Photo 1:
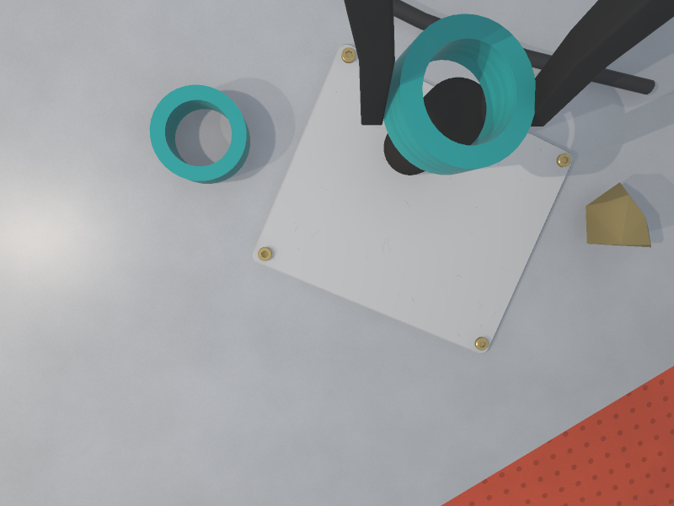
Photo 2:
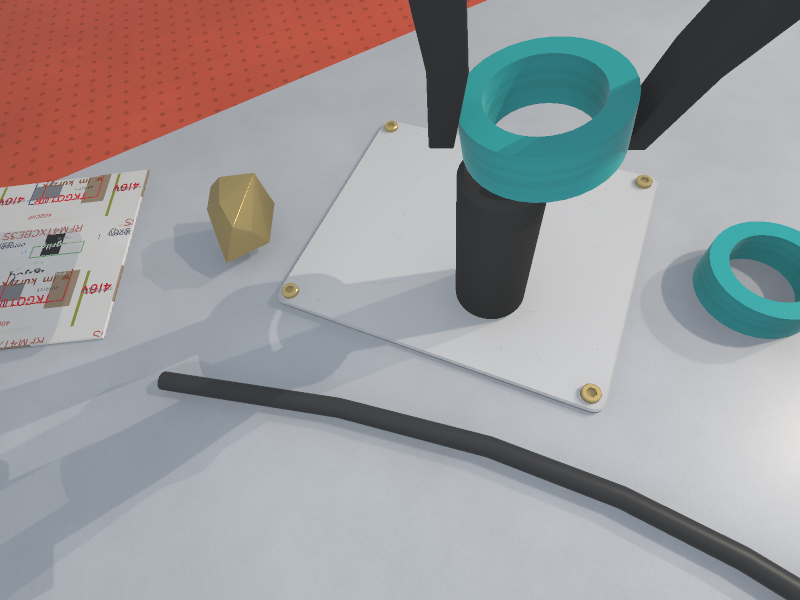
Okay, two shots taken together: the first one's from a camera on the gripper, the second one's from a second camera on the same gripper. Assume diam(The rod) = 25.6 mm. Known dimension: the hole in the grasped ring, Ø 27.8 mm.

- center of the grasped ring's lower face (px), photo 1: (445,107)
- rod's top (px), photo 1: (460,115)
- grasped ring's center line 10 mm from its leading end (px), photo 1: (462,97)
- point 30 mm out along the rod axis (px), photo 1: (507,86)
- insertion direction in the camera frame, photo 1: [-0.09, -0.08, 0.99]
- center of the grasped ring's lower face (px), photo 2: (542,141)
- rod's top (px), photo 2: (504,170)
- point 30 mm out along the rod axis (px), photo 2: (516,68)
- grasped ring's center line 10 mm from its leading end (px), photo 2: (543,108)
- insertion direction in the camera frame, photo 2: [0.09, 0.51, 0.86]
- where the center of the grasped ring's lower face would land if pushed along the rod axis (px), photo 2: (536,167)
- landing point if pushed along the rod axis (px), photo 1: (435,115)
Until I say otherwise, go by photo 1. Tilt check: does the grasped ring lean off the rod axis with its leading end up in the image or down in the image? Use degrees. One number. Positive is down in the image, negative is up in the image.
1
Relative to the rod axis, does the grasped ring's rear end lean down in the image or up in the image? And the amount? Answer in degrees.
up, 1 deg
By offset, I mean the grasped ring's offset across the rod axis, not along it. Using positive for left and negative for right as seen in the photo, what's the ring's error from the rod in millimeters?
+8.6 mm
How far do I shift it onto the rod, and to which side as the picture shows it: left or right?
8.6 mm to the right
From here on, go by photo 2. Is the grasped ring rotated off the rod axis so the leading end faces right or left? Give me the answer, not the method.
right
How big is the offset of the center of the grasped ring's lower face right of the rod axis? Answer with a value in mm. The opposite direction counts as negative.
8.4
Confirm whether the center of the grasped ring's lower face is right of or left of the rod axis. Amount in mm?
right, 8.4 mm
